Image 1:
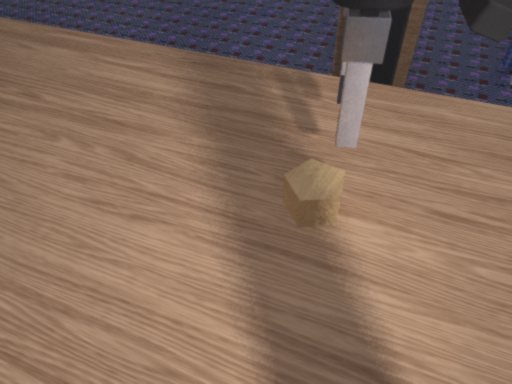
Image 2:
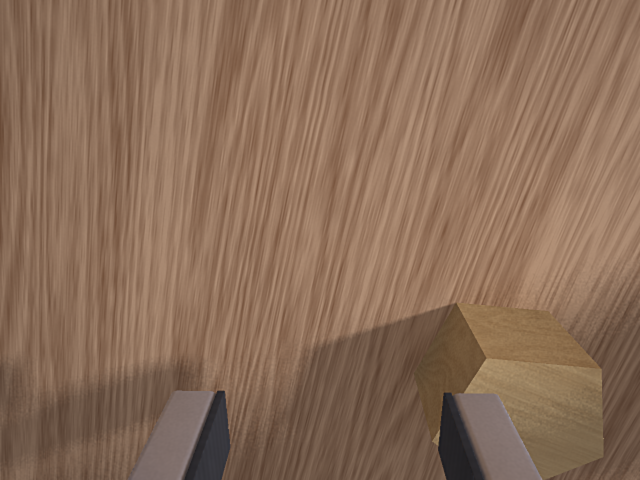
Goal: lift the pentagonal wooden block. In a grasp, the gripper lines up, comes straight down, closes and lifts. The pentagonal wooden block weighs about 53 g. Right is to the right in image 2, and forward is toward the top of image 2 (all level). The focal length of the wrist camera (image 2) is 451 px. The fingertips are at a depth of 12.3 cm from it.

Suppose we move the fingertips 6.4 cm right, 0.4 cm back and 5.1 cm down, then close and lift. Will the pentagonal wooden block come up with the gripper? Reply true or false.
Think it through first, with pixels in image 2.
Open fingertips: [426, 334] and [580, 334]
Their height above the table: 1.1 cm
Way in: clear.
The fingers overlap it by 2.7 cm from their tips.
Width at the pads: 4.6 cm
Once gripped, the pads press on it about 20° from head-on.
Weight: about 53 g
Center of mass: [504, 390], 2.0 cm horizontally from the middle of where it's gripped
The pads can hold that.
Answer: true

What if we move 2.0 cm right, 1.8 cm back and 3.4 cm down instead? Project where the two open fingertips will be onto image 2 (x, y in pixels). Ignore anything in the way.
[308, 394] and [471, 396]

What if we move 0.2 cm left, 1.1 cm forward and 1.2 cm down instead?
[229, 356] and [428, 358]

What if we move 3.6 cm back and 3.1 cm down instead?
[253, 437] and [412, 439]

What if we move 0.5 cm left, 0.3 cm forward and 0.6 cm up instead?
[202, 425] and [425, 428]

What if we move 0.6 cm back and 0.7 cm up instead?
[223, 456] and [444, 459]

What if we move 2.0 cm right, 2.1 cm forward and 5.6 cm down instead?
[308, 269] and [464, 269]

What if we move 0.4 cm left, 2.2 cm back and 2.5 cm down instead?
[236, 418] and [405, 420]
